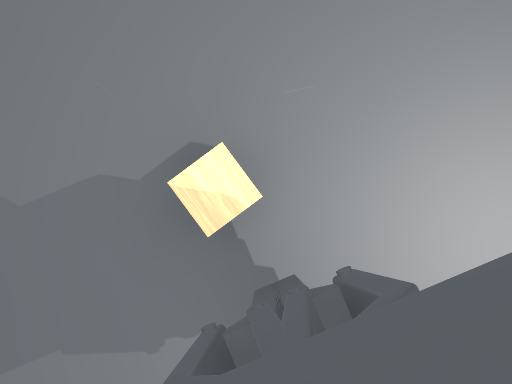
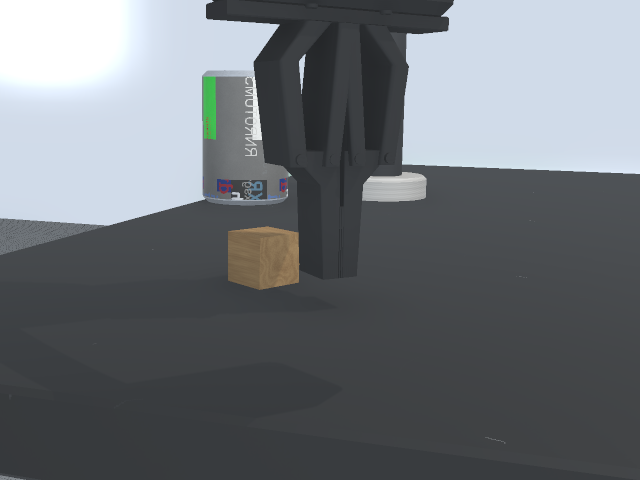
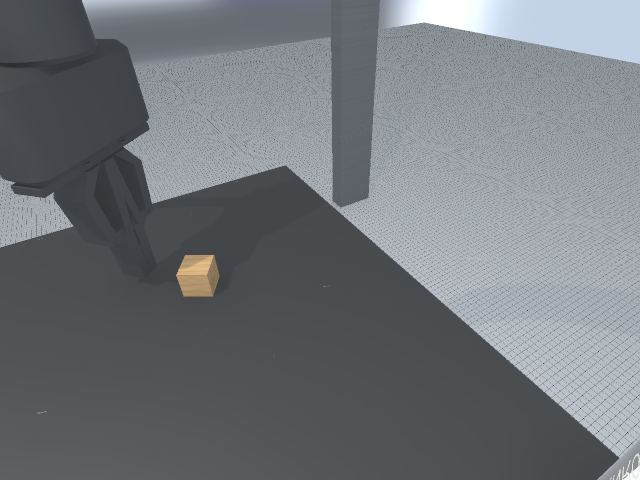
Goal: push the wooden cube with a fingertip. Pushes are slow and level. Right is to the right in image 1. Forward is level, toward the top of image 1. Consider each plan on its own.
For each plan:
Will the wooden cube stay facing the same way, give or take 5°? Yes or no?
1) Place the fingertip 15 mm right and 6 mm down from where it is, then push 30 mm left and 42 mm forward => No
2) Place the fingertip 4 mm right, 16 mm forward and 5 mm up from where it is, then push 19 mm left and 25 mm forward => No
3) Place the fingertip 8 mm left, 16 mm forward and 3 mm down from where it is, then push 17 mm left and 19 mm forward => No
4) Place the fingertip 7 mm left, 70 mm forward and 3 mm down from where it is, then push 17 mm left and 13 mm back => No
